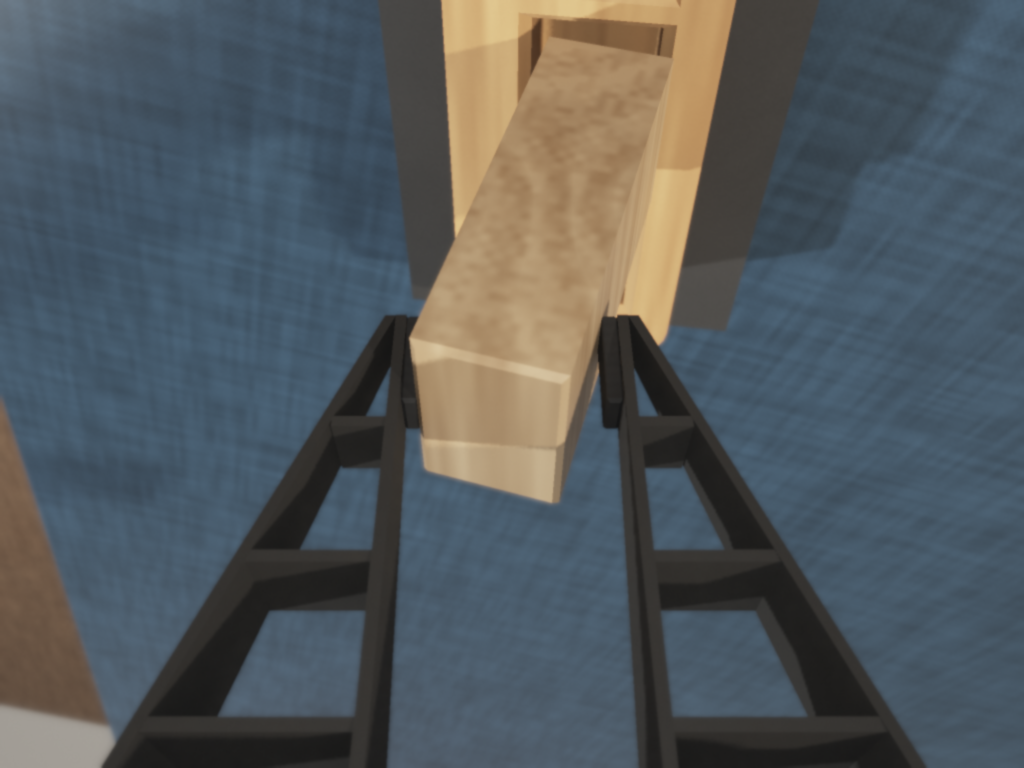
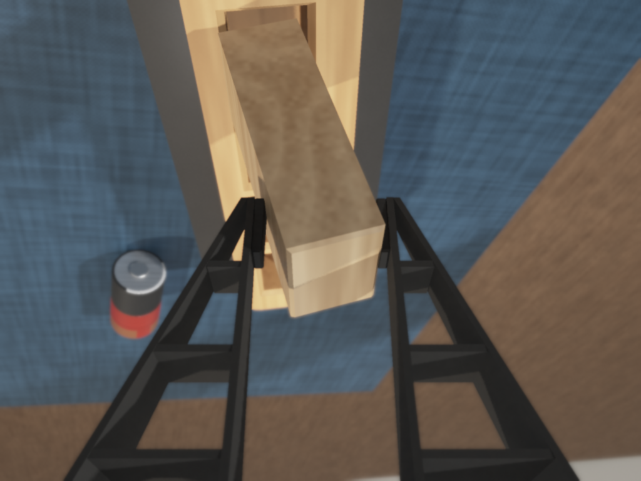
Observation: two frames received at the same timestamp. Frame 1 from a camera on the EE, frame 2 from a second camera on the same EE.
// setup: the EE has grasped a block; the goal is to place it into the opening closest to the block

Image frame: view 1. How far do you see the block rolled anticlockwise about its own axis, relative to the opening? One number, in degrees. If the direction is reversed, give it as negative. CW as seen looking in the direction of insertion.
0
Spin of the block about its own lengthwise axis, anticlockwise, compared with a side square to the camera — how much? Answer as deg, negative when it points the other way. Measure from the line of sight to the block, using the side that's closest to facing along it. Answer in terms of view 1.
12
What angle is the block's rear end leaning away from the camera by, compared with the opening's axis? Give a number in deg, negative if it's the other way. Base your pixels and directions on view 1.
-1
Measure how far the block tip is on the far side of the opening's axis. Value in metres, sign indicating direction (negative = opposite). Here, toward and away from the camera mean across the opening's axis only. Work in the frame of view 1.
0.0000
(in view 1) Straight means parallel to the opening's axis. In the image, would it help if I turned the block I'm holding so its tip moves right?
No
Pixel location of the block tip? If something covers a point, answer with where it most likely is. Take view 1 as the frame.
(604, 120)
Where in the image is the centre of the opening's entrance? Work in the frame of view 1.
(590, 107)
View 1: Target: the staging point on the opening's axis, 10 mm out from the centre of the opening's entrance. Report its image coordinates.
(585, 145)
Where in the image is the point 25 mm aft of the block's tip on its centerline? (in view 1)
(568, 216)
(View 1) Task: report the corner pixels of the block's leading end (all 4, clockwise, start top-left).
(555, 39), (668, 59), (648, 192), (549, 172)
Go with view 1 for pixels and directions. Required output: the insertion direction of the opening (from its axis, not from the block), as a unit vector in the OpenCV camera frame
[0.13, -0.80, 0.59]
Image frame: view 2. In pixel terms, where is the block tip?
(261, 68)
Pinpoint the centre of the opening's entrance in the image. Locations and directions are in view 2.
(270, 61)
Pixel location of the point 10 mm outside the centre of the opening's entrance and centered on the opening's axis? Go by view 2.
(273, 86)
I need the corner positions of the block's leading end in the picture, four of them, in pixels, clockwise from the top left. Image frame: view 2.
(220, 32), (292, 19), (295, 99), (233, 112)
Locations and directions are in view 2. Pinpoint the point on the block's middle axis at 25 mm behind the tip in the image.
(284, 135)
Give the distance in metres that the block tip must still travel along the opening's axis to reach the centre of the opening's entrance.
0.0029 m
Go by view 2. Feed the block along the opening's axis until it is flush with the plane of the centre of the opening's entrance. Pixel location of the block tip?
(260, 61)
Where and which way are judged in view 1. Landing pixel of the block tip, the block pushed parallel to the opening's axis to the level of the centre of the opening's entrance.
(605, 109)
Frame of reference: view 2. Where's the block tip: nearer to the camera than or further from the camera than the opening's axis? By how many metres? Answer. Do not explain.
nearer, 0.0002 m
